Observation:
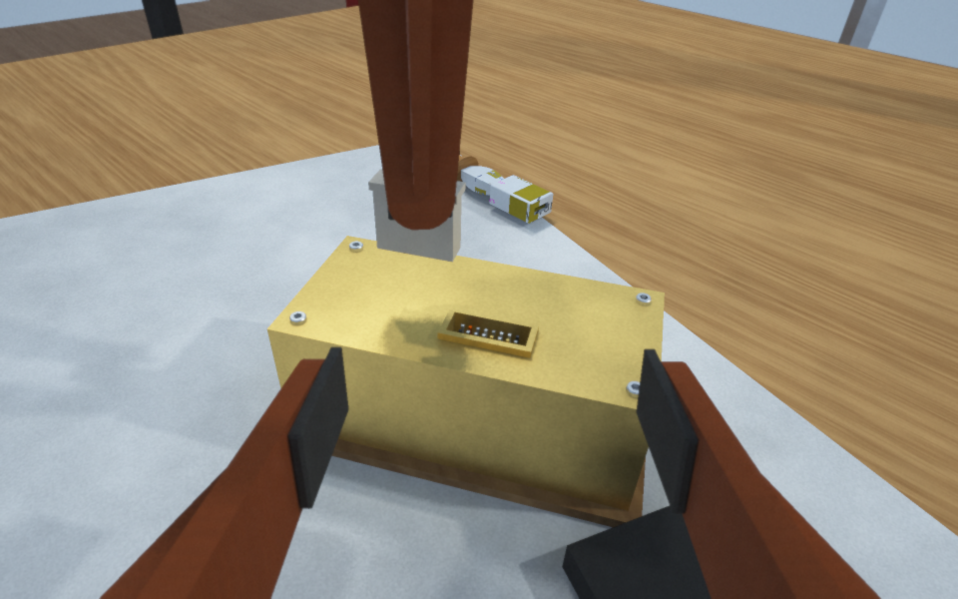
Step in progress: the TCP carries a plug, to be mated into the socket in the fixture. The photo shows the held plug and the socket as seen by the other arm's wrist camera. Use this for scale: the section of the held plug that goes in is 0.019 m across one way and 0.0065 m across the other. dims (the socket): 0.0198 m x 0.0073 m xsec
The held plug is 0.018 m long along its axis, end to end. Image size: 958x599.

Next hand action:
Move the plug 17.2 mm right and 11.1 mm toward the camera. Then guide it straight in.

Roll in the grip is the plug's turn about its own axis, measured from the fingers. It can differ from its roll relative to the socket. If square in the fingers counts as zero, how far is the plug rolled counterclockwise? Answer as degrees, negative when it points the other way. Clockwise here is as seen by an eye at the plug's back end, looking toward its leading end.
-23

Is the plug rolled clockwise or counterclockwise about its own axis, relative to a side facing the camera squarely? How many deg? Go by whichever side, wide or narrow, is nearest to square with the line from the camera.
Clockwise, 21°
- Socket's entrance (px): (489, 328)
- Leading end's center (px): (419, 248)
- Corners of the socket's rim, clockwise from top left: (454, 311), (531, 327), (525, 346), (445, 329)
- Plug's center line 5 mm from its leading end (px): (418, 231)
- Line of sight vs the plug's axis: 57°
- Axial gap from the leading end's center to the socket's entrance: 15.6 mm
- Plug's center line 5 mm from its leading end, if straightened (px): (418, 231)
